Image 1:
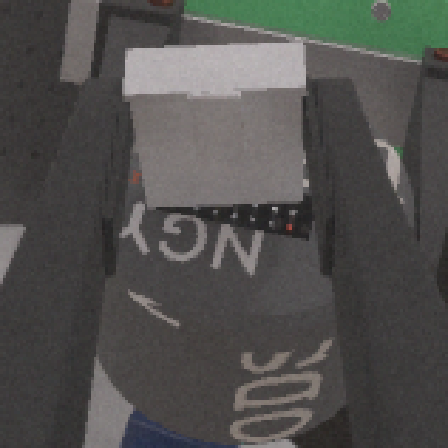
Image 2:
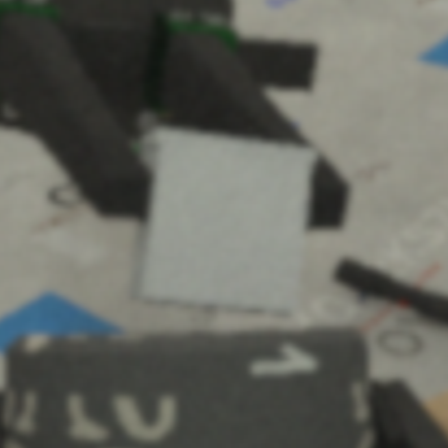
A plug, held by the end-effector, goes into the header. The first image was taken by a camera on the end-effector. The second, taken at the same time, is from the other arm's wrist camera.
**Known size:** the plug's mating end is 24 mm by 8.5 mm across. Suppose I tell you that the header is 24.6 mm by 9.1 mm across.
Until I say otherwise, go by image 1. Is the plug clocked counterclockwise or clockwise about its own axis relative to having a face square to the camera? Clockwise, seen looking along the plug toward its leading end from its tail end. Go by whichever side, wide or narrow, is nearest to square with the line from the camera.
clockwise
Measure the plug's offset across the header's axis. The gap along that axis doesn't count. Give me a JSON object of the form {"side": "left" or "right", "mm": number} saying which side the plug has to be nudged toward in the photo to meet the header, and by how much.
{"side": "right", "mm": 2.1}
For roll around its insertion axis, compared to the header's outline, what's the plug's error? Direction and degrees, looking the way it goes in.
Counterclockwise 12°
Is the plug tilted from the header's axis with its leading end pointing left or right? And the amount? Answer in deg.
right, 8 degrees
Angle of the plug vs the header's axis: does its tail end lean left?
yes
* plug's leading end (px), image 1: (225, 184)
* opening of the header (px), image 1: (236, 202)
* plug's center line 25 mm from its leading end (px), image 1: (215, 72)
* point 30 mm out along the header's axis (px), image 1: (254, 71)
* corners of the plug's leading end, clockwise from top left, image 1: (149, 167), (301, 160), (304, 203), (147, 209)
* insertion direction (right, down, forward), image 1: [-0.07, 0.70, 0.71]
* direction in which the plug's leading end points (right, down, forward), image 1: [0.06, 0.71, 0.70]
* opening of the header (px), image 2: (198, 333)
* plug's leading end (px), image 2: (211, 307)
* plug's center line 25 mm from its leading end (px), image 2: (229, 149)
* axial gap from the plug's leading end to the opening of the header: 3.9 mm
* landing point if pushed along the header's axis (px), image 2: (211, 332)
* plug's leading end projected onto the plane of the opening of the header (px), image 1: (223, 200)
